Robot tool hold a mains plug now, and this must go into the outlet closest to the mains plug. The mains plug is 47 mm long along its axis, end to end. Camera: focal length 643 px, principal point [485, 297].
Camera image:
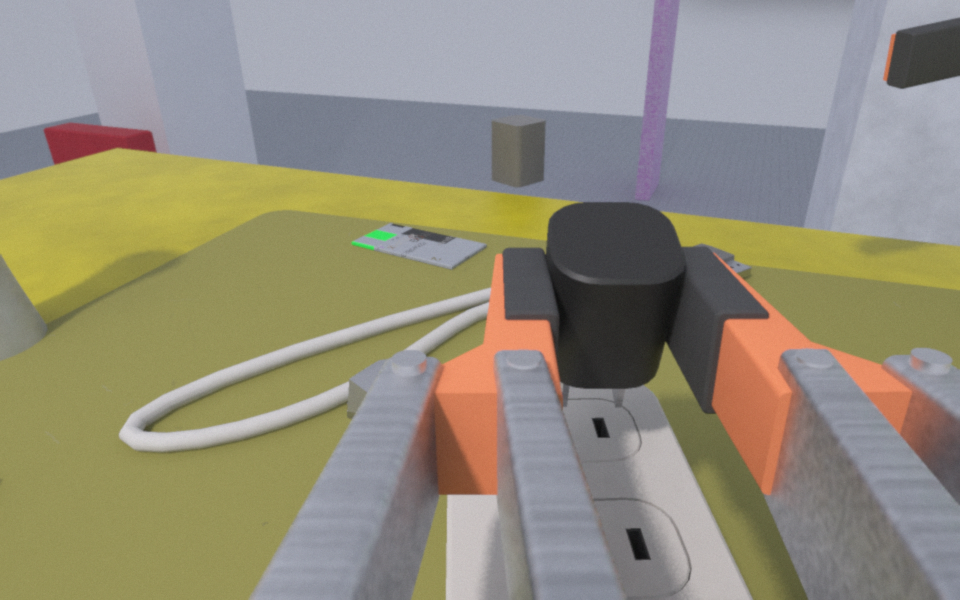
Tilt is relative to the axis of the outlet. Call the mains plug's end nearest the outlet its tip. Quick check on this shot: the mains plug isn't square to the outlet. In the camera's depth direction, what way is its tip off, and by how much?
Away from the camera, 15°
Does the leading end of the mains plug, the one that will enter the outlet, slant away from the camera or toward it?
away
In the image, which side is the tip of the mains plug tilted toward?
Left
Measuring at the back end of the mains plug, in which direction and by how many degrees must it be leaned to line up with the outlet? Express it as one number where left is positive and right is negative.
+3°
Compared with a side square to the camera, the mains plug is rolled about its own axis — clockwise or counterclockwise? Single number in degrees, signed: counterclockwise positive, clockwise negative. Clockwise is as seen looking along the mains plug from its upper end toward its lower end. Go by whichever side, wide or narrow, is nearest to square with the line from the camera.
13
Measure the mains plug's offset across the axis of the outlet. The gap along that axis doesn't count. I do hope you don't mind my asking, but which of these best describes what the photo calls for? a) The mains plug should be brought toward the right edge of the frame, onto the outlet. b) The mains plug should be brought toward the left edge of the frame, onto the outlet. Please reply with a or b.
b
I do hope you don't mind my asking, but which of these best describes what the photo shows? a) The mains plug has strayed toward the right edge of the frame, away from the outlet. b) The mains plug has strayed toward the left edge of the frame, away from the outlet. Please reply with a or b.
a
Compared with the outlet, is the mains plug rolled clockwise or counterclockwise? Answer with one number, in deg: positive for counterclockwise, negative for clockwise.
-3
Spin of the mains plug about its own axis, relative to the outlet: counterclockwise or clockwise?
clockwise
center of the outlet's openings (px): [574, 428]
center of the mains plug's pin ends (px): [589, 397]
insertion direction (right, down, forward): [0.01, 0.89, 0.45]
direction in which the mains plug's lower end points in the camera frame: [0.00, 0.75, 0.66]
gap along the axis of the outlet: 9.8 mm
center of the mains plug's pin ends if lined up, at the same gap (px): [577, 395]
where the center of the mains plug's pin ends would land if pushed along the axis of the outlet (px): [586, 430]
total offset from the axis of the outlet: 2.9 mm
